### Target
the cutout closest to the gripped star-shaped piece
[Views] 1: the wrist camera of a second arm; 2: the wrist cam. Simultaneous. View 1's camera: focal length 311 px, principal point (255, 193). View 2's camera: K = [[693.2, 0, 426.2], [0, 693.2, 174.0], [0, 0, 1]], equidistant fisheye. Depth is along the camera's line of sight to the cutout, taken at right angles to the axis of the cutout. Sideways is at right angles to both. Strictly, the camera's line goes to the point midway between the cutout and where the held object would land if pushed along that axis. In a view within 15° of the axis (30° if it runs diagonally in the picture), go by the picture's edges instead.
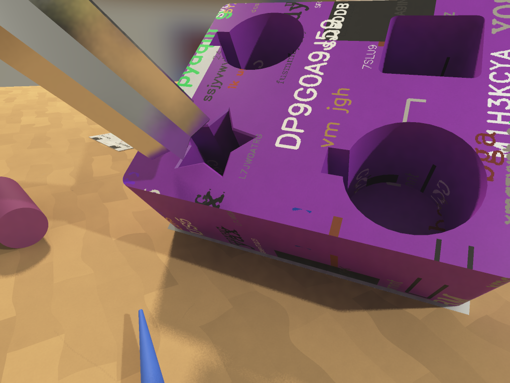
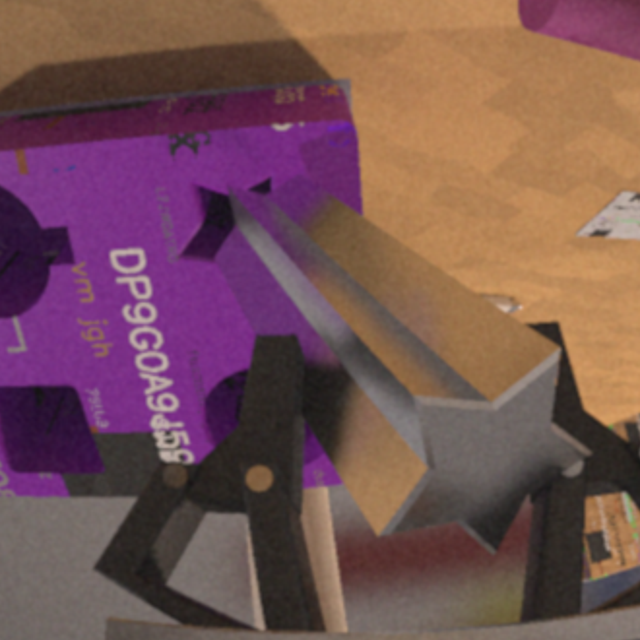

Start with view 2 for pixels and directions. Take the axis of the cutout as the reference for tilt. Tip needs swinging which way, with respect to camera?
Toward the camera.

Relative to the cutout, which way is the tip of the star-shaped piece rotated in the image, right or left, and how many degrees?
Left, 14.4 degrees

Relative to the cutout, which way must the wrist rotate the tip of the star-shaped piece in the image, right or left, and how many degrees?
Right, 14.4 degrees

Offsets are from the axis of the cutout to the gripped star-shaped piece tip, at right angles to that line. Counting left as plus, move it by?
10.1 mm

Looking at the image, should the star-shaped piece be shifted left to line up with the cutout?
Yes

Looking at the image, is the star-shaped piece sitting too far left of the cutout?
No

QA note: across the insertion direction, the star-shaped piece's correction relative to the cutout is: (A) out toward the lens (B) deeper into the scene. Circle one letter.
B

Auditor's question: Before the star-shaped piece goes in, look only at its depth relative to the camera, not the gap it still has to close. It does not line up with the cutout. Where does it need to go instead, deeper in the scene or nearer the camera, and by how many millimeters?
Deeper in the scene, 8.7 mm
